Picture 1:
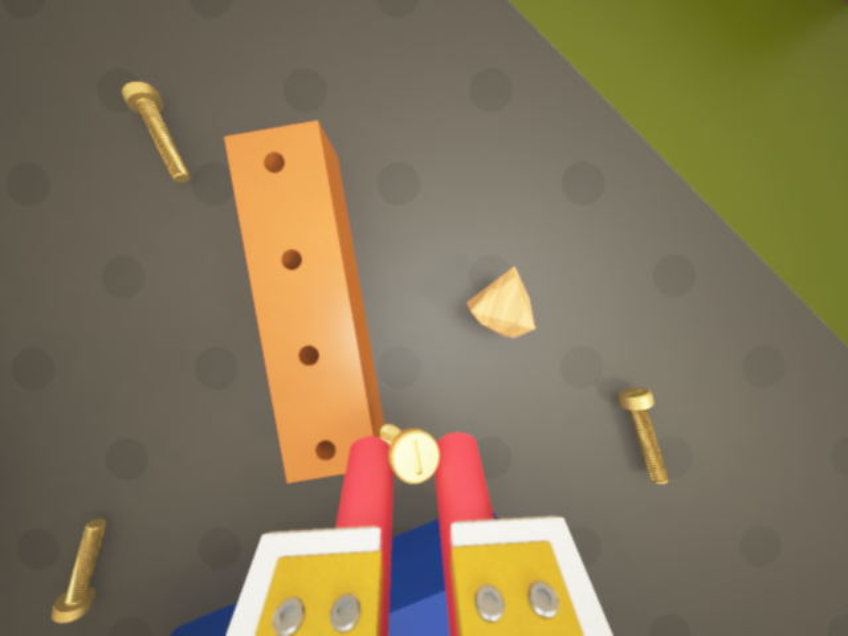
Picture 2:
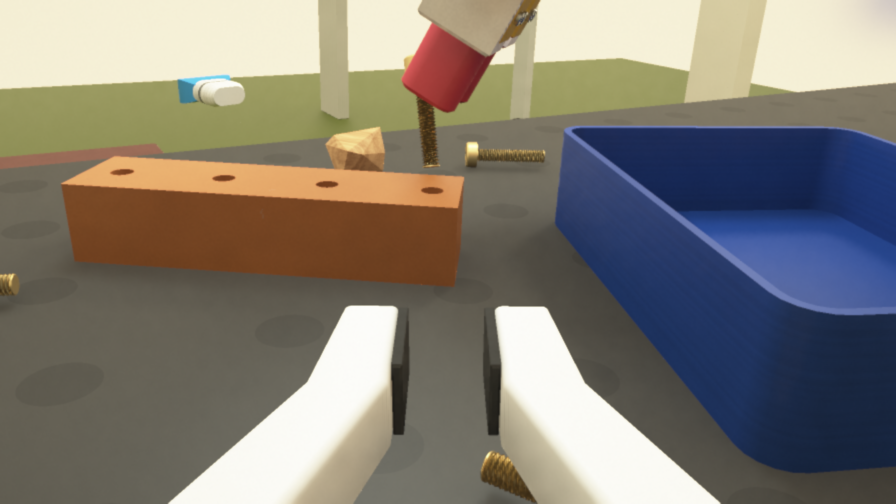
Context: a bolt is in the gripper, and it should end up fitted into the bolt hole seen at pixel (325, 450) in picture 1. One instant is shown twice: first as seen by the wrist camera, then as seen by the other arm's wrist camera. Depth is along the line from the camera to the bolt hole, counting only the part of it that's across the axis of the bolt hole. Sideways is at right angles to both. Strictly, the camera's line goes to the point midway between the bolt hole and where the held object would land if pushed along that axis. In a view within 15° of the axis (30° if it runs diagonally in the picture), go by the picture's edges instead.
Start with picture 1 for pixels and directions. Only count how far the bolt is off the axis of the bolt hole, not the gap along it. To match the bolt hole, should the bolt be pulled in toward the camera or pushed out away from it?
Pushed out

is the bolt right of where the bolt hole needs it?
yes

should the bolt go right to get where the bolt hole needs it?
no

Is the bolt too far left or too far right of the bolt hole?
right

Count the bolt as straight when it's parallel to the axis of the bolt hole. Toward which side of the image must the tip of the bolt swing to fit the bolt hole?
Right

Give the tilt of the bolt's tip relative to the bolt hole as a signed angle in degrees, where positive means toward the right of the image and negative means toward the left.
-9°

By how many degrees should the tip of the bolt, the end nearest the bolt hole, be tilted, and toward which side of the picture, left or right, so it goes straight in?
9° to the right

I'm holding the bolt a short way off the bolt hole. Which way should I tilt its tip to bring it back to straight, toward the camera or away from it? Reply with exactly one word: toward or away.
toward
